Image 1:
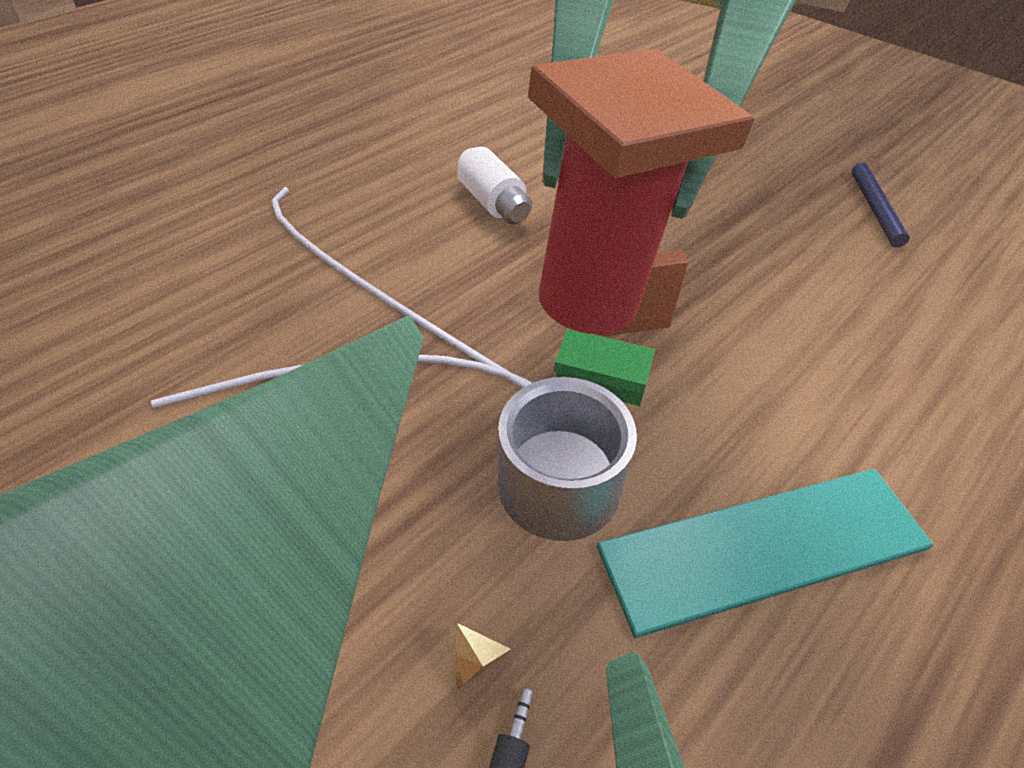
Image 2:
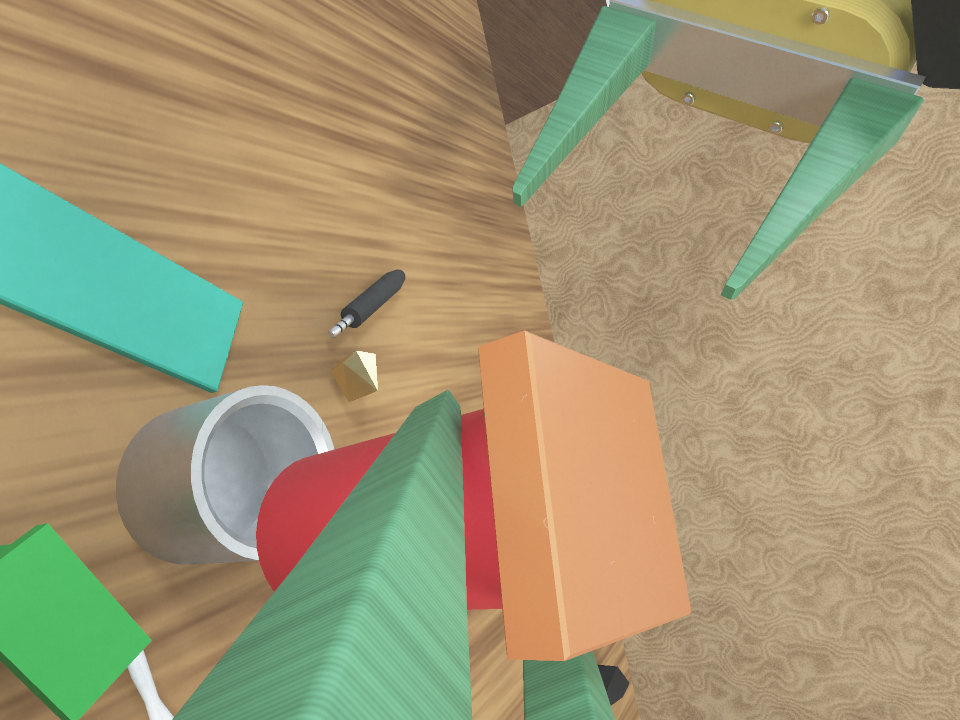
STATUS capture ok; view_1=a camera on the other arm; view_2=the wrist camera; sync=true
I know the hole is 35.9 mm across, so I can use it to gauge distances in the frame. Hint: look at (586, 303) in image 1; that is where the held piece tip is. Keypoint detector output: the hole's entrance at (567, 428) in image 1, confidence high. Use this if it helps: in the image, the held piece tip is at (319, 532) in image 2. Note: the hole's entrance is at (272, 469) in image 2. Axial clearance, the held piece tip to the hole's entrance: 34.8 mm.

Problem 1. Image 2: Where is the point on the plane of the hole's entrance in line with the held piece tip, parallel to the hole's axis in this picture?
(217, 541)
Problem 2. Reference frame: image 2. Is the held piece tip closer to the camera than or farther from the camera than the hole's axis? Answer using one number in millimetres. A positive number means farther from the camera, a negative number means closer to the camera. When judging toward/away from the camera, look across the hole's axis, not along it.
-16.8
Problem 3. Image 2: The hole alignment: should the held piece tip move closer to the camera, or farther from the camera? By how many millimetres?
farther, 16.8 mm
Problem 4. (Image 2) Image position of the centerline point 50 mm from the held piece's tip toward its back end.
(520, 501)
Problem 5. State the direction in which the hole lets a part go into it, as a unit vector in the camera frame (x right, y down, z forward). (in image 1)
[-0.02, 0.65, 0.76]
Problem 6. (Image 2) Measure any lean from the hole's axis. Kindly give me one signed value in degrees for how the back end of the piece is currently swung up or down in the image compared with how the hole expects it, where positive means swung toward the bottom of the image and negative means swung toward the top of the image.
-3°
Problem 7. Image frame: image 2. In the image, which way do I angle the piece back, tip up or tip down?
Tip up
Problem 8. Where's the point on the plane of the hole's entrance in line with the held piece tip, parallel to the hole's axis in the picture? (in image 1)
(576, 377)
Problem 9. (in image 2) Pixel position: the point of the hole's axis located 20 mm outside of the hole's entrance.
(325, 460)
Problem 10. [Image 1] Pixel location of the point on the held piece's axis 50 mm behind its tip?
(624, 156)
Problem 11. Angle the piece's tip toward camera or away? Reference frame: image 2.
toward
